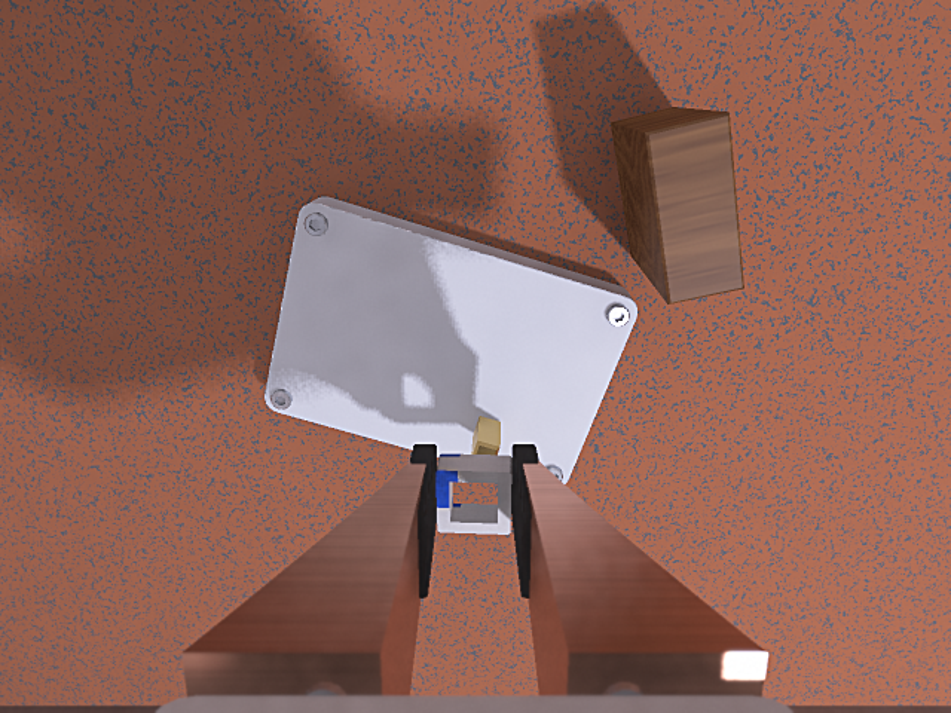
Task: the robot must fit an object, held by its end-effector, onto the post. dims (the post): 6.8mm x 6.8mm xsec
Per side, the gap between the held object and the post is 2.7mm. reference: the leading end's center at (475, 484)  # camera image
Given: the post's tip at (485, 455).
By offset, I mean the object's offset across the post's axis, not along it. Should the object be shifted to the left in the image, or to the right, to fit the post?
It should be shifted to the right.
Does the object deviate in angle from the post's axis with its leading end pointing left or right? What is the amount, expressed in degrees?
right, 0.8 degrees
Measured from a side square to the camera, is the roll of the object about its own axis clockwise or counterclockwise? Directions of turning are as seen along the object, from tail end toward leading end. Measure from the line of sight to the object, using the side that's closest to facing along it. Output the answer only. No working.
counterclockwise
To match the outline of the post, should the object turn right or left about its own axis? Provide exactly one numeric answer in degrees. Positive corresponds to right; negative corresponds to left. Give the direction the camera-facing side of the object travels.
16.7
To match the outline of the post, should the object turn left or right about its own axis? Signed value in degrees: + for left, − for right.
-16.7
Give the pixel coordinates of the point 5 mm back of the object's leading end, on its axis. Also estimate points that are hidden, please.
(474, 495)
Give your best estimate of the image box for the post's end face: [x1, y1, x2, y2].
[474, 445, 496, 464]
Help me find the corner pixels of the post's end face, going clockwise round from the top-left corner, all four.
(479, 445), (496, 450), (491, 464), (474, 460)
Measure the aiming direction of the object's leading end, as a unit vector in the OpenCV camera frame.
[0.06, -0.39, 0.92]
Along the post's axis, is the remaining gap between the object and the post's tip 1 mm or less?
no
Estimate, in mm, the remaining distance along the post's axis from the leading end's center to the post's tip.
14.6 mm
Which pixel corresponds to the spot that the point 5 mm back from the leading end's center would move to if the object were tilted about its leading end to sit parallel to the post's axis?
(474, 495)
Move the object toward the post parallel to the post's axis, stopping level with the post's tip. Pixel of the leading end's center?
(477, 455)
